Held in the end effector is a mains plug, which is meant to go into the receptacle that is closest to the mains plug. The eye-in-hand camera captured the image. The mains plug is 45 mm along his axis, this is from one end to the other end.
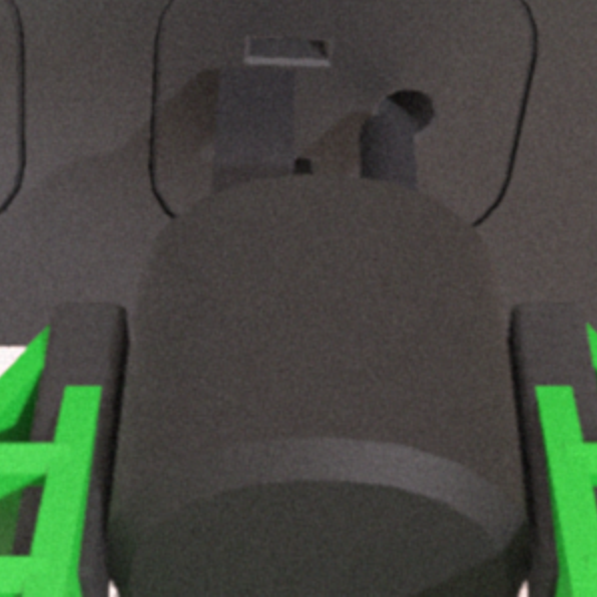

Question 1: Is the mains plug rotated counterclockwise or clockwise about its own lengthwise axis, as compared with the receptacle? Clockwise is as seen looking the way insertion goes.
Counterclockwise
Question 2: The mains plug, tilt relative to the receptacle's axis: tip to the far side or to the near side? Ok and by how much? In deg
4.2 deg to the near side
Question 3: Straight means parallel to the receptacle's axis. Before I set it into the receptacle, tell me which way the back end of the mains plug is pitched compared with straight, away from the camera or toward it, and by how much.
Away from the camera by 4.2°
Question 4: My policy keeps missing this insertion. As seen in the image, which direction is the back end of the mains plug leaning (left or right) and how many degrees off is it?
Left, 5.1 degrees
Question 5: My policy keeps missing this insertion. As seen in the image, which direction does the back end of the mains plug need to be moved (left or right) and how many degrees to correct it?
Right, 5.1 degrees
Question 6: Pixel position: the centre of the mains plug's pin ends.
x=318, y=130
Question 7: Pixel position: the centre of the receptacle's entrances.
x=340, y=113
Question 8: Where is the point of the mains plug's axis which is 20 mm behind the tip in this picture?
x=318, y=300
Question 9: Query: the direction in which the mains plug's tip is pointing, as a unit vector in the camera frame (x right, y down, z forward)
[0.00, -0.65, 0.76]
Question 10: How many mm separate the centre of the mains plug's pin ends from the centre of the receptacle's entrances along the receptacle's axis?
2.4 mm
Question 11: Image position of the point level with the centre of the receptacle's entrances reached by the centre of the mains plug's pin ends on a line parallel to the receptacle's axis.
x=316, y=114
